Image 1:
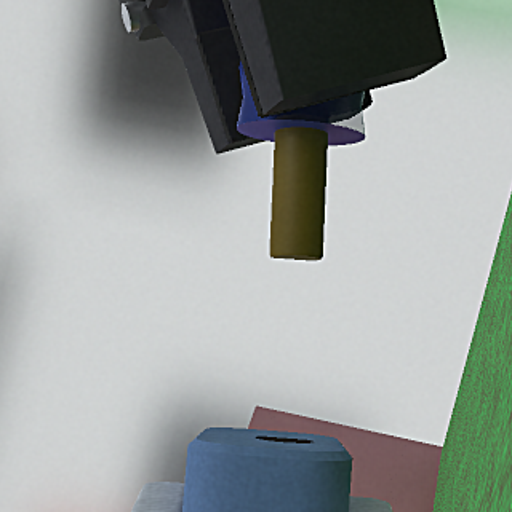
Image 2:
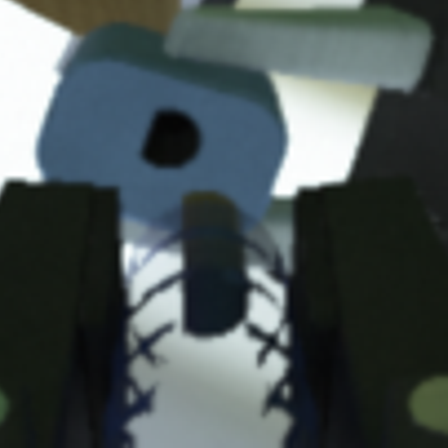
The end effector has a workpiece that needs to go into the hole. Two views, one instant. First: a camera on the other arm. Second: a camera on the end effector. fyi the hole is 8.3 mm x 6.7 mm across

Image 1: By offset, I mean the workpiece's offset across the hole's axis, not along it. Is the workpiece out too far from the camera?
No
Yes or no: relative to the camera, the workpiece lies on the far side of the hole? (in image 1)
No
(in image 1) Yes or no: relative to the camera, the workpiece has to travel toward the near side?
No
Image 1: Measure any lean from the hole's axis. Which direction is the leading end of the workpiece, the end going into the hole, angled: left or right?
right
